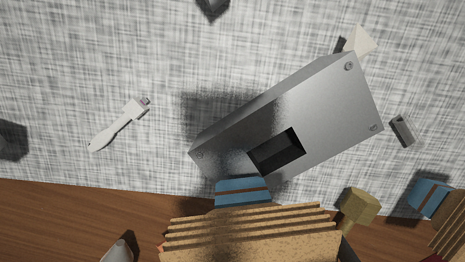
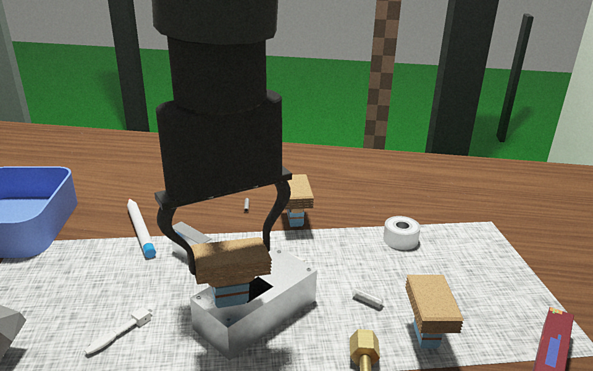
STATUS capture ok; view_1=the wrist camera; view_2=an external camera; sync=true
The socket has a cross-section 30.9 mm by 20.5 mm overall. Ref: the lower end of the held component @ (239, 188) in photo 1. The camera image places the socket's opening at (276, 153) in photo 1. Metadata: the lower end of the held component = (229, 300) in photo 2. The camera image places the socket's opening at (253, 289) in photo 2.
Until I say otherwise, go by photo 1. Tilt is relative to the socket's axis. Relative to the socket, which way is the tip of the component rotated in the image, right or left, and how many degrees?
Left, 3.1 degrees
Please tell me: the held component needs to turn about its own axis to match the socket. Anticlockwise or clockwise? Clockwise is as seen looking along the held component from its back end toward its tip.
anticlockwise
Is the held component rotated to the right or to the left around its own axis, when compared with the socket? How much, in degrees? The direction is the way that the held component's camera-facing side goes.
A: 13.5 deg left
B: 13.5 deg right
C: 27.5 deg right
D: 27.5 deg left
C
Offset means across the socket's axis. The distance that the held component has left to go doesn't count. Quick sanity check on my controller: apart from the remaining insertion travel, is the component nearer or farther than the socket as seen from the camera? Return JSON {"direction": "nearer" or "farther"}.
{"direction": "farther"}
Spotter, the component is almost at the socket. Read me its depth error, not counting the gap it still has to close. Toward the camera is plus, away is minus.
-12.6 mm
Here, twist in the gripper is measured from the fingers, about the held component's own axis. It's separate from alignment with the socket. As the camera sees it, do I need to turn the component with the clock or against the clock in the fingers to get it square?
against
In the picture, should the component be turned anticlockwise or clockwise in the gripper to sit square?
anticlockwise
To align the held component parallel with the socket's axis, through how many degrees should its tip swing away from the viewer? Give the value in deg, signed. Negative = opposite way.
1.4
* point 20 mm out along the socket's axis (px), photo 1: (286, 170)
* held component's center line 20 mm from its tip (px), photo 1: (244, 213)
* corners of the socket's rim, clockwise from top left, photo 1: (246, 152), (291, 126), (306, 153), (262, 177)
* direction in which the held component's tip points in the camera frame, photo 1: [-0.06, -0.32, 0.94]
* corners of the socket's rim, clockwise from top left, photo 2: (231, 291), (258, 276), (274, 286), (247, 303)
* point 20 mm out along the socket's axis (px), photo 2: (252, 270)
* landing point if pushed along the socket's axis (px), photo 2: (230, 307)
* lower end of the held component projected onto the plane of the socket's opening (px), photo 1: (239, 180)
